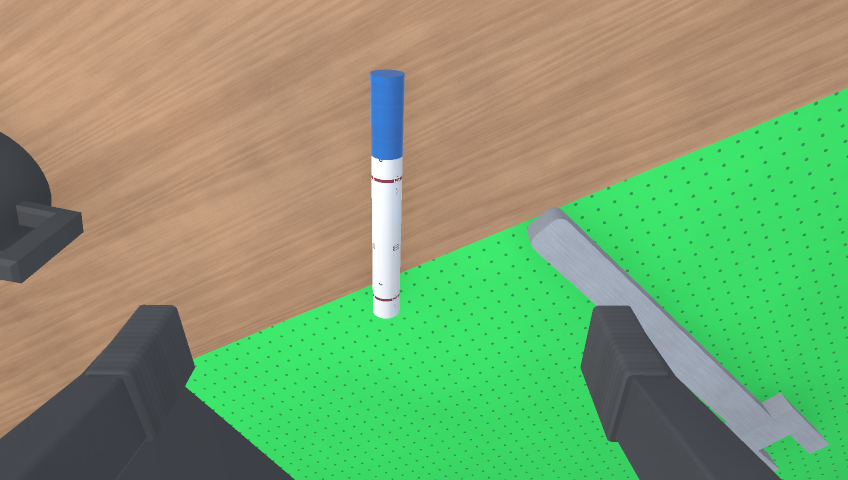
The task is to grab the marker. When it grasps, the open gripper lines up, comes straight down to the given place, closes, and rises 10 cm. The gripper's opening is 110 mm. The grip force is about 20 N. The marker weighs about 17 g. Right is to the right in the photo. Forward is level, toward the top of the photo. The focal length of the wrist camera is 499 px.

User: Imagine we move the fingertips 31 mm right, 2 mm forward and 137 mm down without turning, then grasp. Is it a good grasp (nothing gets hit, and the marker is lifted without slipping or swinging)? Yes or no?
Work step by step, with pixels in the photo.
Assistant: Open fingertips: (357, 154) and (572, 154)
Their height above the table: 7 mm
Way in: clear.
The fingers overlap it by 9 mm from their tips.
Width at the pads: 22 mm
Once gripped, the pads press on it head-on.
Weight: about 17 g
Center of mass: (386, 206), 29 mm horizontally from the middle of where it's gripped
The pads can hold that.
Answer: Yes

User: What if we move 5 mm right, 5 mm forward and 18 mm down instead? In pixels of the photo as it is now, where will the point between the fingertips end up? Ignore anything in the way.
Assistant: (406, 284)

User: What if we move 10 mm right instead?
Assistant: (424, 338)
